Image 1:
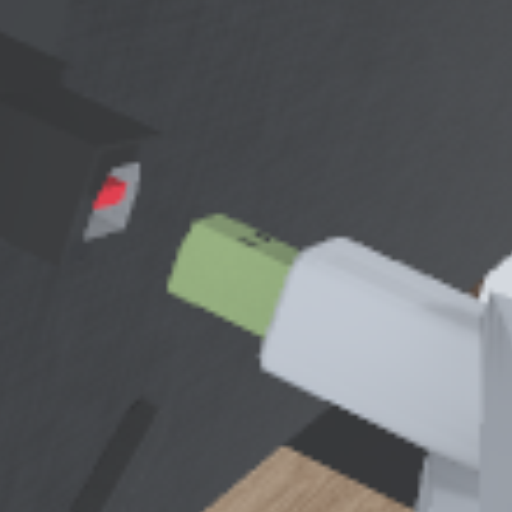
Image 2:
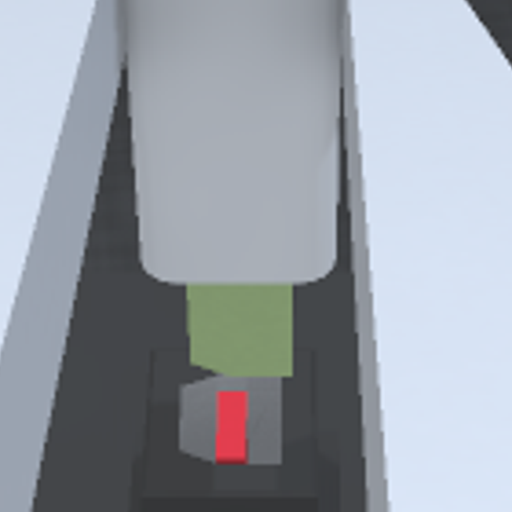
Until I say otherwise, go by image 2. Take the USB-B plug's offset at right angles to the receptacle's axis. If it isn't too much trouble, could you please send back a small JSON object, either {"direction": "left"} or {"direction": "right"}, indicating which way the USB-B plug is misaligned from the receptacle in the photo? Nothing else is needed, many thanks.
{"direction": "right"}

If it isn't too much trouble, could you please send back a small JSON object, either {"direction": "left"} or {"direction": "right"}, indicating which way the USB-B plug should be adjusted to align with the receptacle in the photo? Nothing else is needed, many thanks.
{"direction": "left"}

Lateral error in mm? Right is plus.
1.0 mm
